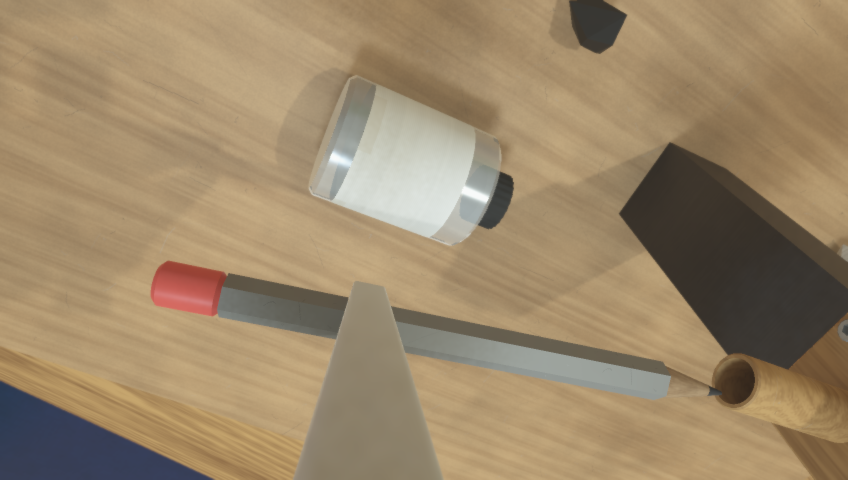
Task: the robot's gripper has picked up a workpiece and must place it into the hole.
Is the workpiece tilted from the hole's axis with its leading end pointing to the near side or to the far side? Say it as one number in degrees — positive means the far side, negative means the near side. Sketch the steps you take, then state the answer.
If it were straight, the workpiece would be seen about 43° from end-on
It's seen about 50° from end-on
Its tail end leans 50 - 43 = 7° to the far side, so its leading end points to the near side
So: -7
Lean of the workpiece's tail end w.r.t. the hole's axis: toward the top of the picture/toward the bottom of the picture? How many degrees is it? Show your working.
Leading end at (720, 393)
50 mm back along its center line: (522, 354)
If it were straight, that would be at (540, 334)
The difference has a component of 25.0 px toward the bottom of the picture
At about 4.68 px/mm, that's 25.0 / 4.68 = 5.3 mm
Its tail end leans asin(5.3 / 50) = 6° that way, so its leading end points toward the top of the picture
So: down, 6 degrees
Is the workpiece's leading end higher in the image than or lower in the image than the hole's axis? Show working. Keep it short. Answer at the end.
Leading end at (720, 393), hole at (734, 380)
Gap along the axis ≈ 2.7 mm
Pushed straight in, it lands at (729, 395)
Its miss has a component of 15.9 px toward the bottom of the picture
Scale that way ≈ 4.24 px/mm
Offset = 15.9 / 4.24 = 3.8 mm
So: lower
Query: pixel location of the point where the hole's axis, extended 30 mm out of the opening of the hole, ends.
(632, 346)
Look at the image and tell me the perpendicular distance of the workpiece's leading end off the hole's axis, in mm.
3.7 mm
